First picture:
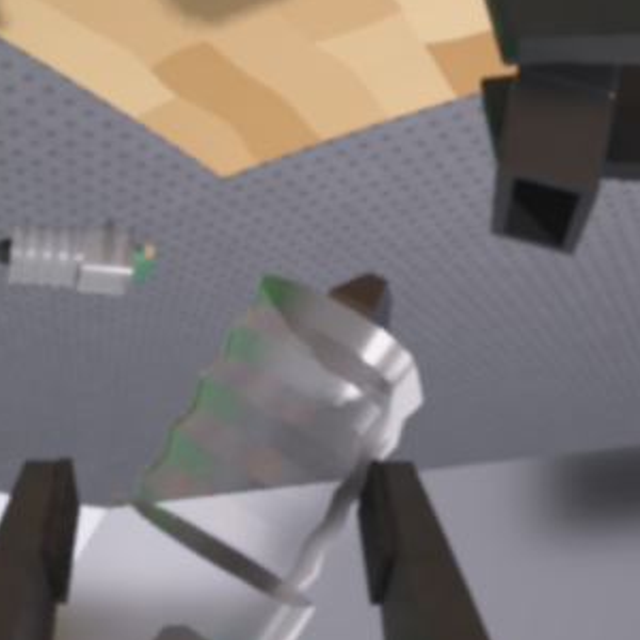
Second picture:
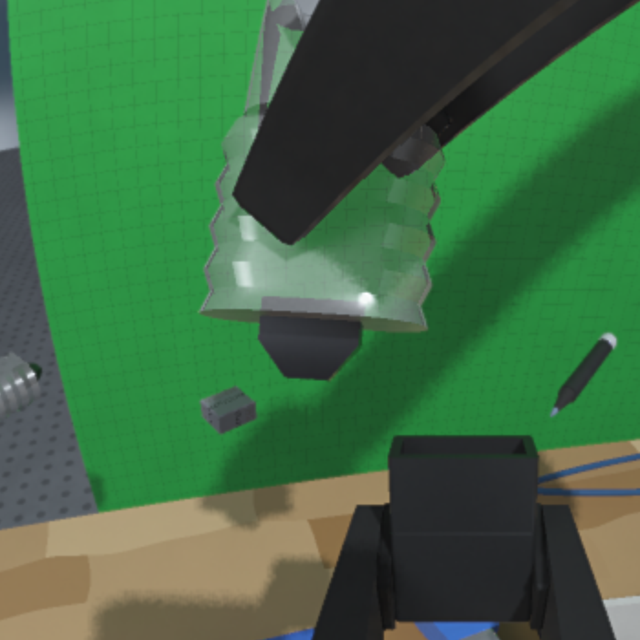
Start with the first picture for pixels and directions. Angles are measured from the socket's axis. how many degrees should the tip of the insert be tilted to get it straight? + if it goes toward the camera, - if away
+4.4°
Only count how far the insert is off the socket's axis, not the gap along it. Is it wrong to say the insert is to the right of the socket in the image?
Yes
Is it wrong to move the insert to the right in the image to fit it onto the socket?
No
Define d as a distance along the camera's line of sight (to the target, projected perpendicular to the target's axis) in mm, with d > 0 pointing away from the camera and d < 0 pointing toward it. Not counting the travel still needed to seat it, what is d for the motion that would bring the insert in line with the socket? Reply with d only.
-25.1
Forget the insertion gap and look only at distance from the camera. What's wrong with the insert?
Too far from the camera.
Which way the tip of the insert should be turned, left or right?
It should be turned to the left.
